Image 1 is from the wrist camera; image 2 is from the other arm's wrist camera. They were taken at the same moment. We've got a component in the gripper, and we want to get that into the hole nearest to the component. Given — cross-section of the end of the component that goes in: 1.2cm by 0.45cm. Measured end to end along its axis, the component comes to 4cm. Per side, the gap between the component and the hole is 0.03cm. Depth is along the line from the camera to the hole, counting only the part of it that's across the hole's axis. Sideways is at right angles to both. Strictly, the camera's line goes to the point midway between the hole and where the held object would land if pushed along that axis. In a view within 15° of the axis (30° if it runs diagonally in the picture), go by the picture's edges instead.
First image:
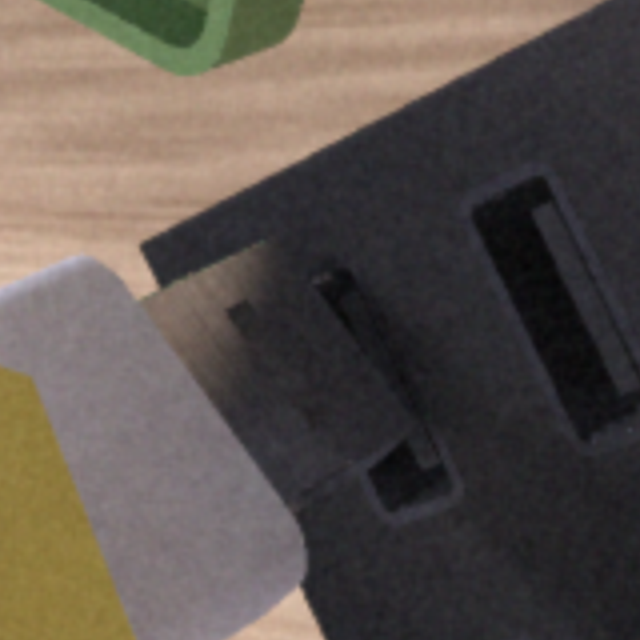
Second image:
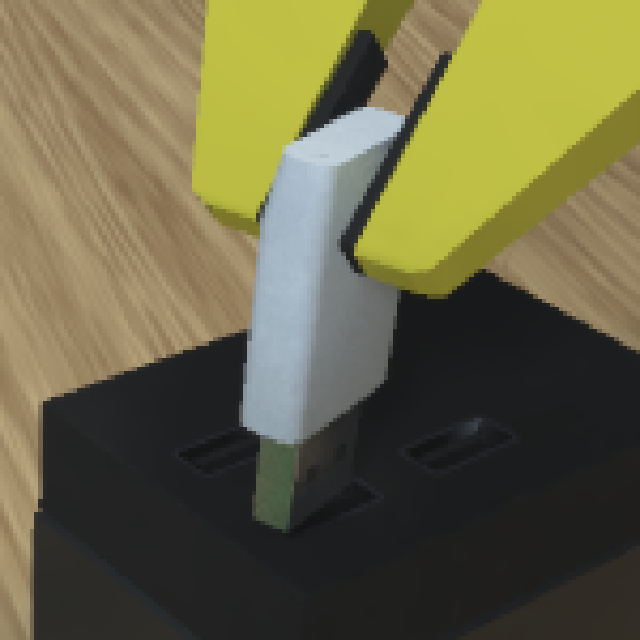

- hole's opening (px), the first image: (368, 390)
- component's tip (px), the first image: (324, 350)
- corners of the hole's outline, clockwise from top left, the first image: (281, 293), (348, 262), (458, 491), (387, 516)
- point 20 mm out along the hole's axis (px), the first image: (106, 534)
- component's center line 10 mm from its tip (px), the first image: (198, 417)
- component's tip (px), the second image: (301, 501)
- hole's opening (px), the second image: (319, 505)
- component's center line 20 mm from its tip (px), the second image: (323, 331)
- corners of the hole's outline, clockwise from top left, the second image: (258, 513), (346, 475), (379, 497), (290, 536)
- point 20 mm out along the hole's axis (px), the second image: (341, 338)
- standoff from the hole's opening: 1.6 mm
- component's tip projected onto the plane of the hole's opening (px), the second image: (299, 514)
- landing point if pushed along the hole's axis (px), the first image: (343, 340)
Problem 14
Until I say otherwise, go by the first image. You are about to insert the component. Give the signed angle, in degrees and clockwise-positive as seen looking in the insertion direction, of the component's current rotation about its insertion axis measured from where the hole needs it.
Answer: -15°
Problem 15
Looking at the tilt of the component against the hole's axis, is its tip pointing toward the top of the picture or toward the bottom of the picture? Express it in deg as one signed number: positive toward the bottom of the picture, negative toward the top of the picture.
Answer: -1
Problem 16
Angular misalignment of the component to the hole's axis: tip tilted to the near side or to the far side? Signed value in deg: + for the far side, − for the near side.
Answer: 0
